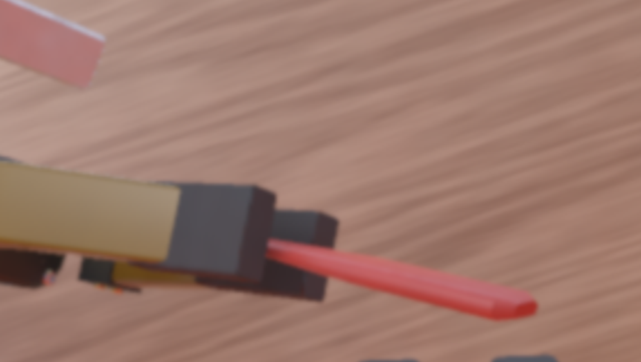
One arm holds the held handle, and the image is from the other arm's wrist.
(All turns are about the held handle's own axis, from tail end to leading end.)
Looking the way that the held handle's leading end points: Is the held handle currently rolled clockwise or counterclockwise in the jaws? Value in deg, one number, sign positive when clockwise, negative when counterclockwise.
19
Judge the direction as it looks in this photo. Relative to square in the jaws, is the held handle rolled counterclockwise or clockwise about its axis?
counterclockwise
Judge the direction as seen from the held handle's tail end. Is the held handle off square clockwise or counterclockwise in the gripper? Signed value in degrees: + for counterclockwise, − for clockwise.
-19
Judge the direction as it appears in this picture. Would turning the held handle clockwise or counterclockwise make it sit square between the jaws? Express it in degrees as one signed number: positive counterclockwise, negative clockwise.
-19
